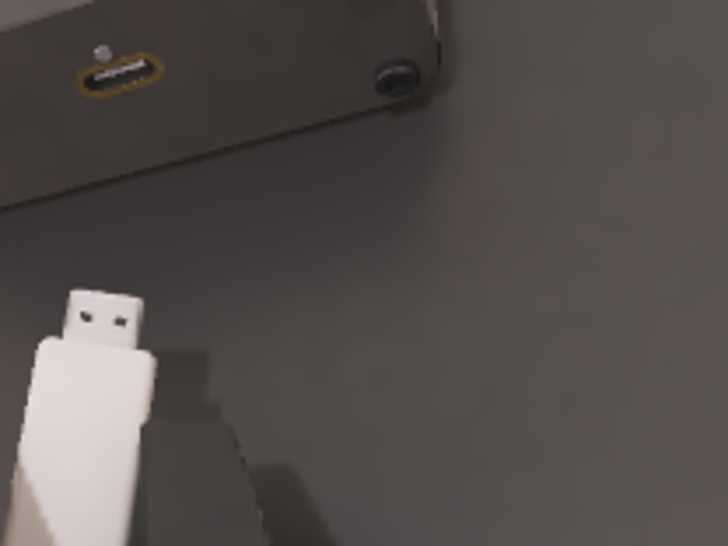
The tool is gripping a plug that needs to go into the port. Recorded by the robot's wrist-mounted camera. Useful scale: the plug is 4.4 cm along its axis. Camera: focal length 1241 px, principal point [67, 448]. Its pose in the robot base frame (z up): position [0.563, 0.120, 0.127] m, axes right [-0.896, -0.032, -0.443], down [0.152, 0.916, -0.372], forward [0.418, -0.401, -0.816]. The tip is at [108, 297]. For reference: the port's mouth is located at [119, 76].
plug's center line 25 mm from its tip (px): [70, 515]
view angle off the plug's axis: 63.6°
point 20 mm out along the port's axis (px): [116, 217]
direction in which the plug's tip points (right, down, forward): [0.16, -0.93, 0.33]
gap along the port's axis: 31 mm
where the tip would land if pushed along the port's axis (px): [112, 70]
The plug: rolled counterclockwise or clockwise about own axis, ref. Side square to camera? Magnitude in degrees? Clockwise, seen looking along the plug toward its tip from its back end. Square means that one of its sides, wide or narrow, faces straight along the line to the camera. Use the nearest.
counterclockwise, 3.4°
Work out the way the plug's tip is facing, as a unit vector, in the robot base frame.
[-0.15, -0.99, 0.01]
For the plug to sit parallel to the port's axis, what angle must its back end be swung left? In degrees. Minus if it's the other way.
-7.6
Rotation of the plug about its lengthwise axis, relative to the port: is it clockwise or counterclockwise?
clockwise
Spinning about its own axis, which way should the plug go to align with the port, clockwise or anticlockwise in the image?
It should go anticlockwise.
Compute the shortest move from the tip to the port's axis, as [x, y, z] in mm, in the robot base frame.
[-0.2, 0.0, -1.3]
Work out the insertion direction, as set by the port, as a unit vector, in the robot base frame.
[0.00, -1.00, 0.00]
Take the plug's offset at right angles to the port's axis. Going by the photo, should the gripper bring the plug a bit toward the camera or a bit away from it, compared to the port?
A bit away from the camera, 1 mm.
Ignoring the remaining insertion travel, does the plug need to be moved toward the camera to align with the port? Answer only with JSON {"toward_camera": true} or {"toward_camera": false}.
{"toward_camera": false}
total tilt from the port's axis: 8.6°
